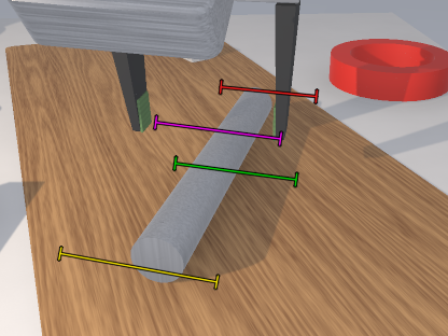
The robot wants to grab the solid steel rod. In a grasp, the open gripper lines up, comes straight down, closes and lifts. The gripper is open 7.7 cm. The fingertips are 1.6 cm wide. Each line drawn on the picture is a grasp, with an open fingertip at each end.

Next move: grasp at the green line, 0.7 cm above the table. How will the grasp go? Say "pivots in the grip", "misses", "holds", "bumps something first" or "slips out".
holds
